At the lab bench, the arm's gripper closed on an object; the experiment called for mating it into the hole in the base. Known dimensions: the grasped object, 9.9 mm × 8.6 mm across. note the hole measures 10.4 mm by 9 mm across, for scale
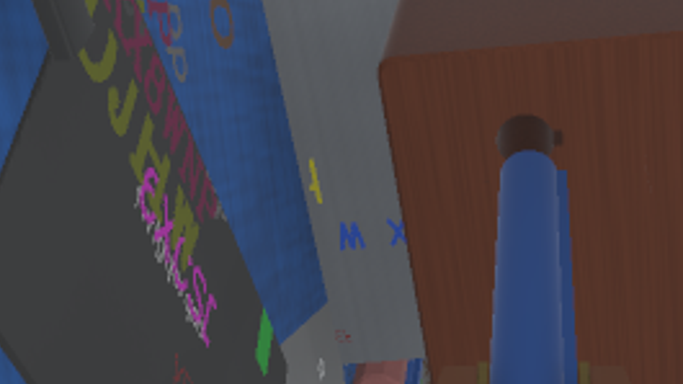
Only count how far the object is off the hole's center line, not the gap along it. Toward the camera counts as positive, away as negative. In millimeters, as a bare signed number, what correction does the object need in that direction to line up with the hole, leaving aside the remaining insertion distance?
1
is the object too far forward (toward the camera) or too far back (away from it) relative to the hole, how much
too far back, 1 mm
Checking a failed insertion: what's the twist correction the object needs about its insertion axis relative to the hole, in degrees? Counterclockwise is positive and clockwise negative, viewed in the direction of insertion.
5°
